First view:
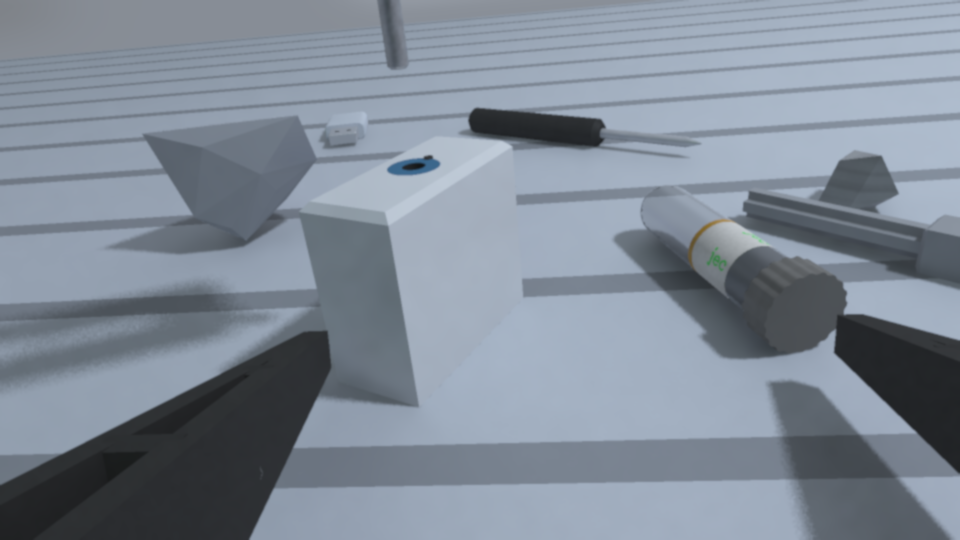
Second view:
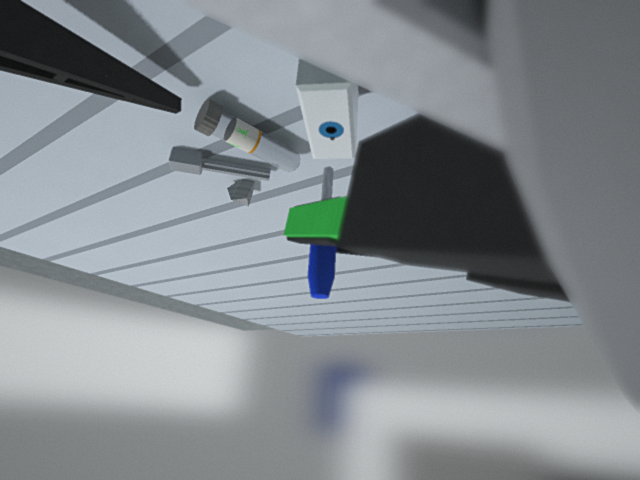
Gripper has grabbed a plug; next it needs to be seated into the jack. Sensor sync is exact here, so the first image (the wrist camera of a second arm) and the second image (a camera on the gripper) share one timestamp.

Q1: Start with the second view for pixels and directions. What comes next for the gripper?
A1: It's lined up and straight, so slide it straight in.
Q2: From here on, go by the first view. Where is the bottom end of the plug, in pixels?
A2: (398, 68)
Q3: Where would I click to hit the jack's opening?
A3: (413, 166)
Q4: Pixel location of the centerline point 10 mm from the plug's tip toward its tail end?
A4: (390, 10)
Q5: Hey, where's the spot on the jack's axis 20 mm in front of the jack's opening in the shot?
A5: (398, 61)
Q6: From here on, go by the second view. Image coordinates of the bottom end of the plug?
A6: (328, 168)
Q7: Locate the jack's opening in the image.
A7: (331, 130)
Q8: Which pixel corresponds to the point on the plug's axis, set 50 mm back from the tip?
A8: (319, 293)
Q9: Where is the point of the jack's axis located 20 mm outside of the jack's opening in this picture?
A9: (328, 171)
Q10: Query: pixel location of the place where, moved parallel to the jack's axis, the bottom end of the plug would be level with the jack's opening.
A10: (331, 129)
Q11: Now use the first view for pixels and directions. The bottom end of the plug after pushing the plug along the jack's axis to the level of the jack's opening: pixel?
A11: (412, 166)
